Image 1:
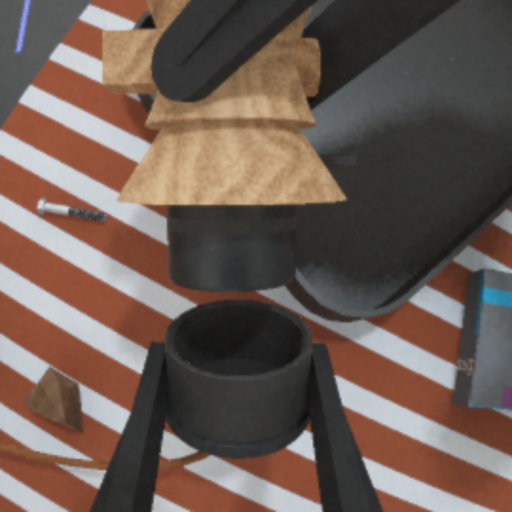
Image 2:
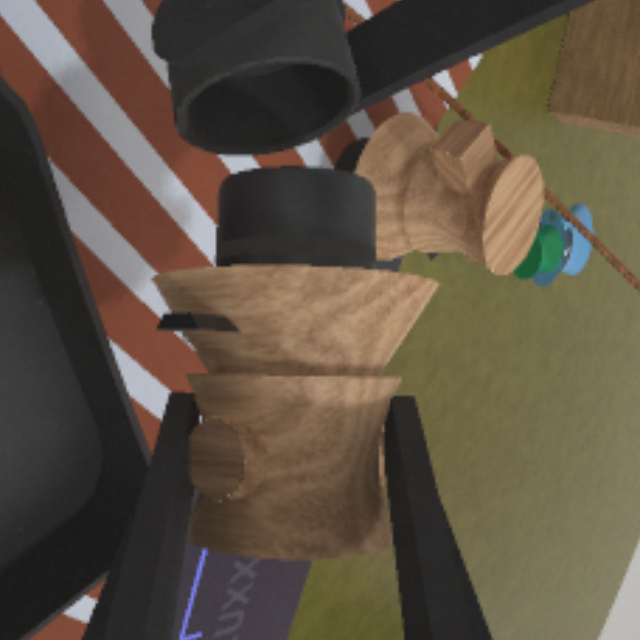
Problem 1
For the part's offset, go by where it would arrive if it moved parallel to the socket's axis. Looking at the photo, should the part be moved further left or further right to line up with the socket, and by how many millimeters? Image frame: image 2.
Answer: Further left, 2.6 mm
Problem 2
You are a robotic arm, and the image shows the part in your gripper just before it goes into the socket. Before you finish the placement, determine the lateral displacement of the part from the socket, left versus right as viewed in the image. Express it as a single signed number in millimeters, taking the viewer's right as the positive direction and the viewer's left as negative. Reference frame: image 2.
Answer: +2.6 mm
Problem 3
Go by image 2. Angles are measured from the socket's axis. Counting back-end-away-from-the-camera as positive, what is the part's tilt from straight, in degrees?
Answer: 10 degrees
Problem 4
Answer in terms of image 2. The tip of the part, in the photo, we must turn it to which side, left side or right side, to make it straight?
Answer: left
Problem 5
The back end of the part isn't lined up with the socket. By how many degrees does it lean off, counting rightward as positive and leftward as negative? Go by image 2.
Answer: -13°
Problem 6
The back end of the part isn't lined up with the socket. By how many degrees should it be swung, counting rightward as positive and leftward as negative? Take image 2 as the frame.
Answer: +13°
